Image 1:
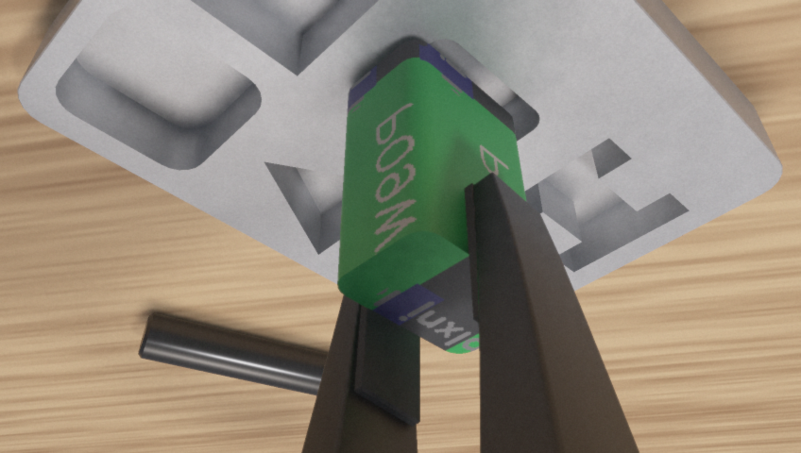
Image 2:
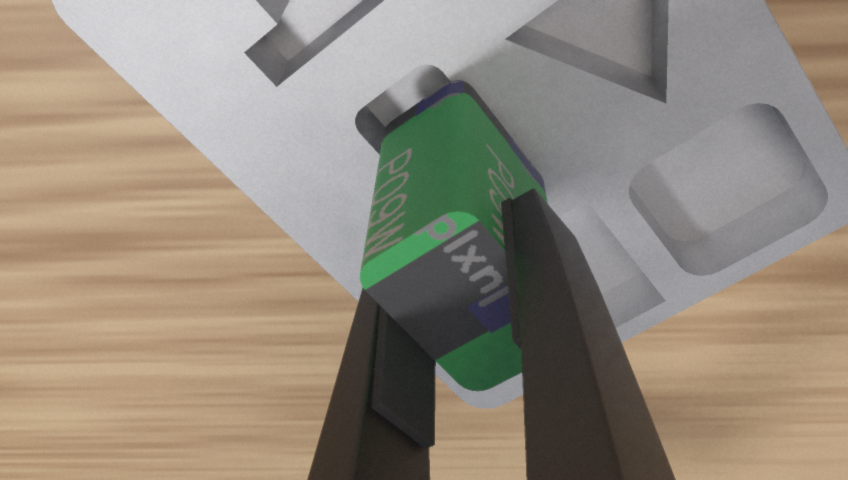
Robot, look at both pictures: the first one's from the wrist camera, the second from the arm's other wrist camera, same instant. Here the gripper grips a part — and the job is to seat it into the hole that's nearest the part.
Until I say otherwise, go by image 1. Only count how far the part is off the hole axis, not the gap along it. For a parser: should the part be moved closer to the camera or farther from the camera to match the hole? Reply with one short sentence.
It should be moved farther from the camera.
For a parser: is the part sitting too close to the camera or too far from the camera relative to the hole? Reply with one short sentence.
It is too close to the camera.
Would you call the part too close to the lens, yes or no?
Yes
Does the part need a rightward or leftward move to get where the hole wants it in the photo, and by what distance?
Rightward, 7 mm
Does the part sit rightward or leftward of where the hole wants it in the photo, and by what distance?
Leftward, 7 mm
